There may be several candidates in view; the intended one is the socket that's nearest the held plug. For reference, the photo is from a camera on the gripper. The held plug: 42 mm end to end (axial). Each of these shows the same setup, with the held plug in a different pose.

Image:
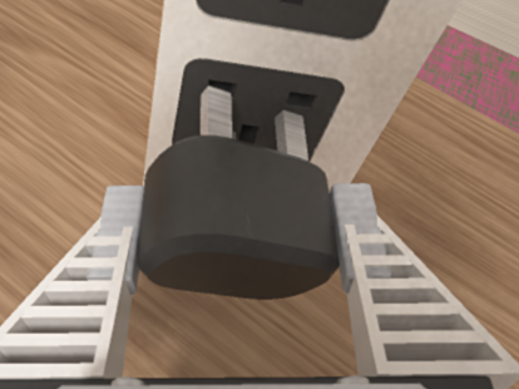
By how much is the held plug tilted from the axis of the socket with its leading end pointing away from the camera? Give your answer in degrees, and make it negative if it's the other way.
-9

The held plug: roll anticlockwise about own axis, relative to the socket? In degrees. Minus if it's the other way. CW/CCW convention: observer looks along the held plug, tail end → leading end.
-18

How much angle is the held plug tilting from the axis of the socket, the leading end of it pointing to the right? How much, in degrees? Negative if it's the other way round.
-1
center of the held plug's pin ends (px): (235, 122)
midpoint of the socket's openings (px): (253, 118)

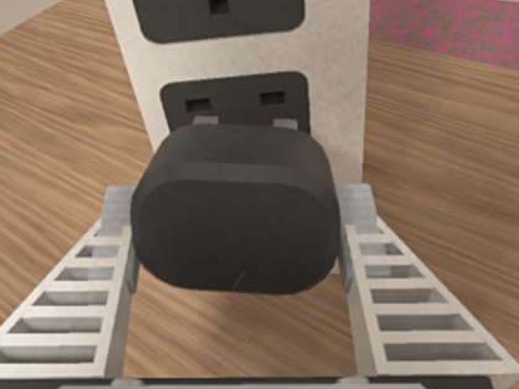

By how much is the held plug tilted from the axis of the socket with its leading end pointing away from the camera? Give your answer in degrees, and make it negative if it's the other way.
20

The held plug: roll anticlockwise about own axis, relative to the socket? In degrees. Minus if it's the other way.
-7

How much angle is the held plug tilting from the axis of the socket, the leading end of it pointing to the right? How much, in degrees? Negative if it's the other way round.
4
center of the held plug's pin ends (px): (245, 154)
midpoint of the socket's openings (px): (239, 127)

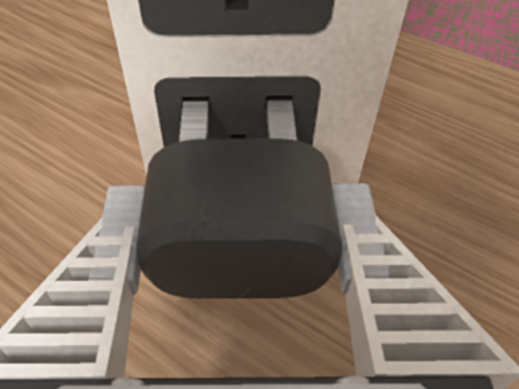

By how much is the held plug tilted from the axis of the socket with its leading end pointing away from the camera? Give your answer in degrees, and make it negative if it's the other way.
0

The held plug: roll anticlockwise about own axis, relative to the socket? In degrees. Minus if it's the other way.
0

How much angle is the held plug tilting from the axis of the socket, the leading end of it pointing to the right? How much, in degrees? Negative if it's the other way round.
0
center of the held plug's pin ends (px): (237, 129)
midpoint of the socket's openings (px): (237, 127)

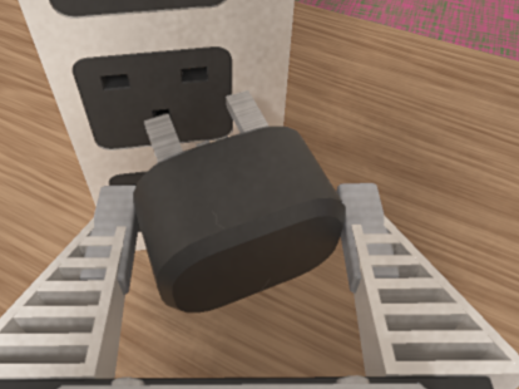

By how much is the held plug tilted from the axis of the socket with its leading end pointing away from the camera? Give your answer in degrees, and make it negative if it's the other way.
0

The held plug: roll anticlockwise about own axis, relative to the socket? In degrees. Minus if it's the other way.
2

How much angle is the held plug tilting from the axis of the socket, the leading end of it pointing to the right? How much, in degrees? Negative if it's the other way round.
-14
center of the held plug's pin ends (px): (200, 132)
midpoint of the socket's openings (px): (159, 102)

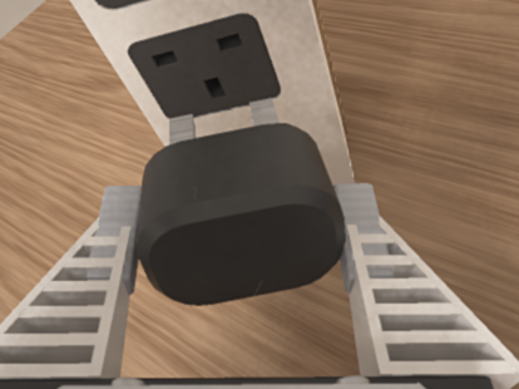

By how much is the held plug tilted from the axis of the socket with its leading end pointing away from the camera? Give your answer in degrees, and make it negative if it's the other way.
12

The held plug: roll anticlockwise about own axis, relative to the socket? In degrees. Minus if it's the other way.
-9

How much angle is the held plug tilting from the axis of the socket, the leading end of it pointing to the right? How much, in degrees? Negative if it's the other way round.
-5
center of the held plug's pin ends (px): (228, 140)
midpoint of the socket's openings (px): (207, 72)

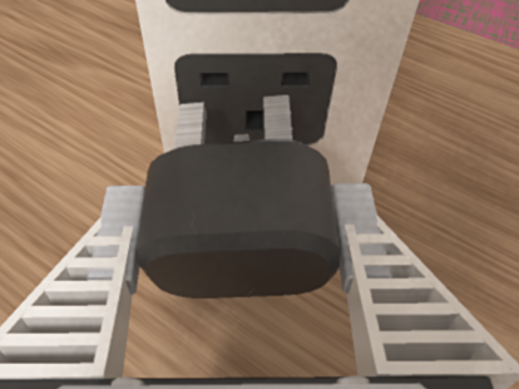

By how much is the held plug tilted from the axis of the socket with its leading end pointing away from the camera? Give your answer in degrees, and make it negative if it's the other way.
-3

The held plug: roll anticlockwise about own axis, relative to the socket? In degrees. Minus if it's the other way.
8

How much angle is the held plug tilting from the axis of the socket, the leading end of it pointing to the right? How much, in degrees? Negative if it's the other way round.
1
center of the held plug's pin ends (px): (239, 125)
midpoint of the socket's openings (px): (254, 104)

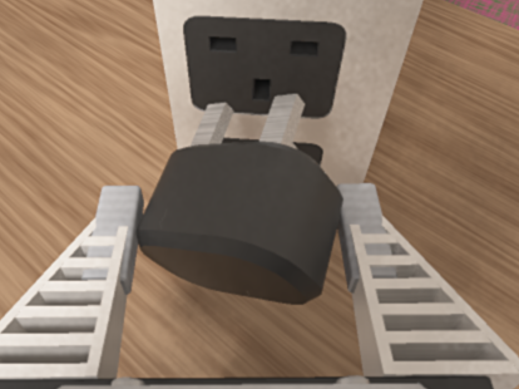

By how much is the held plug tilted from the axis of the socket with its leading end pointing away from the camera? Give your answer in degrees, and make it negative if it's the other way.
-8

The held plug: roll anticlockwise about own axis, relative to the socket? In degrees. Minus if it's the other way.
32

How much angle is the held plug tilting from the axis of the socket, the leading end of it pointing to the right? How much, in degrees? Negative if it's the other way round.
13
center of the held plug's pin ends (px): (272, 124)
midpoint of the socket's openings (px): (262, 72)
